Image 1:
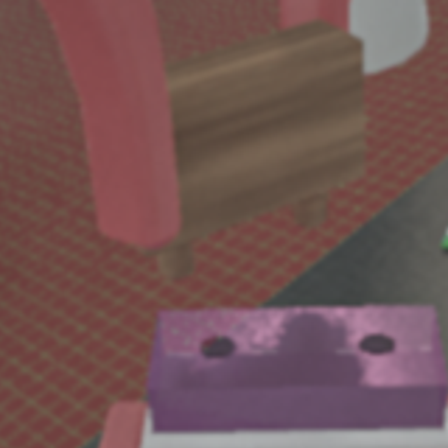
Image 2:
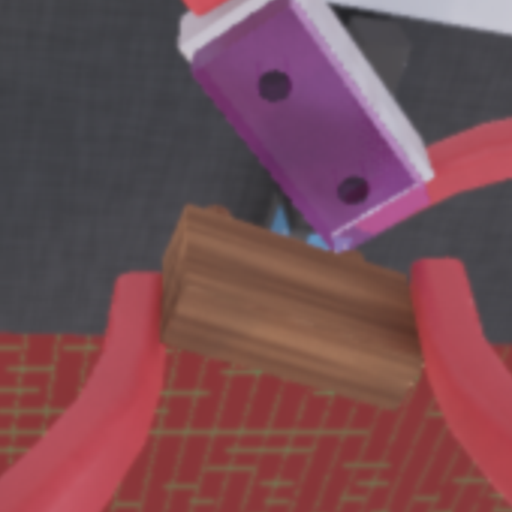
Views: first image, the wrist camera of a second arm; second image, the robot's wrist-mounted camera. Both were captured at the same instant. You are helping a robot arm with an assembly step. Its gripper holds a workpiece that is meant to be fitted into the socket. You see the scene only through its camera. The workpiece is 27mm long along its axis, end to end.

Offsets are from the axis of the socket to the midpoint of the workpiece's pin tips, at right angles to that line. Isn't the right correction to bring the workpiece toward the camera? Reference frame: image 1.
Yes
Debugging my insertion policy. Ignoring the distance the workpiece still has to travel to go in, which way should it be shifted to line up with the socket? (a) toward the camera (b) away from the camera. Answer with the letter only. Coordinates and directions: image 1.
a
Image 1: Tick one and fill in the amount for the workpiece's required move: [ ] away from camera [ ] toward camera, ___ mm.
Toward camera, 12 mm
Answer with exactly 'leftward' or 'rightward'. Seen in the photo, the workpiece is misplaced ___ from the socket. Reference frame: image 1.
leftward
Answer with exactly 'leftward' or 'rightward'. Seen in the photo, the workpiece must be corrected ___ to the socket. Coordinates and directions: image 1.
rightward
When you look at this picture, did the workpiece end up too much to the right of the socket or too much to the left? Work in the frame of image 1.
left
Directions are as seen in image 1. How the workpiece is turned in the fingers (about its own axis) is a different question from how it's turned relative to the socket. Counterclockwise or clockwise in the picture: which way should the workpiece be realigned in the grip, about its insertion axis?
counterclockwise
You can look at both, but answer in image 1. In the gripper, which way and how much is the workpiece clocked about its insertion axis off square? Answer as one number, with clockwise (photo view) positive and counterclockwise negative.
26°
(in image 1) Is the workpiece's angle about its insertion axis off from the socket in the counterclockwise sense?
Yes.
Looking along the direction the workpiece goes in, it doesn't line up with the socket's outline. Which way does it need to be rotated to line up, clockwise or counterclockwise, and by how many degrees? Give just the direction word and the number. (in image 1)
clockwise 33
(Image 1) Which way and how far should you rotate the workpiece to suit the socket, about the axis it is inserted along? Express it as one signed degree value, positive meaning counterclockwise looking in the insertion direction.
-33°
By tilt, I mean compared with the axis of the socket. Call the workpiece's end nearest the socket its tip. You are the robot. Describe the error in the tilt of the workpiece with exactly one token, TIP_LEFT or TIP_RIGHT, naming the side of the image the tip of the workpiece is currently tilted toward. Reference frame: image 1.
TIP_RIGHT
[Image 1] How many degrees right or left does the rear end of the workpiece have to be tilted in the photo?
2° right.
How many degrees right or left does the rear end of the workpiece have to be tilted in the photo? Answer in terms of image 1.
2° right.
